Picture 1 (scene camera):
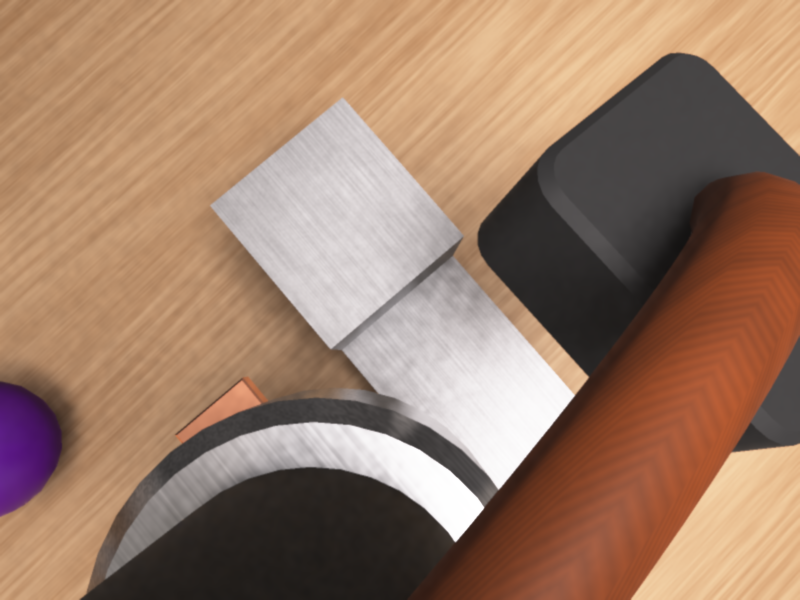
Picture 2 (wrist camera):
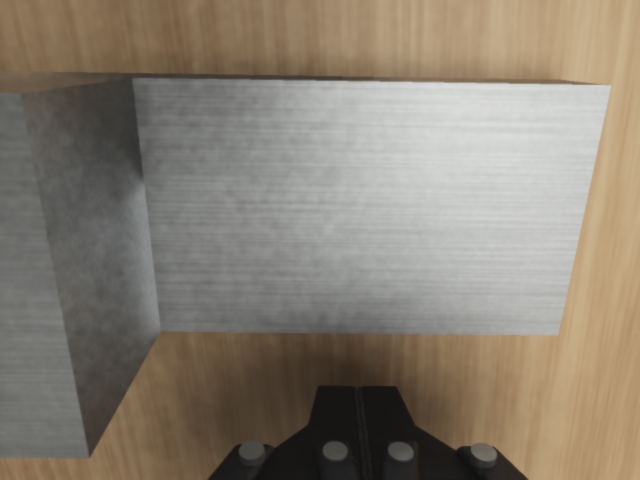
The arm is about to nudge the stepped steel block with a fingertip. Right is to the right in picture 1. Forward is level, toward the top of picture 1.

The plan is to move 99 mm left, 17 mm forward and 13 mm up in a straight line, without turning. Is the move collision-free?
No
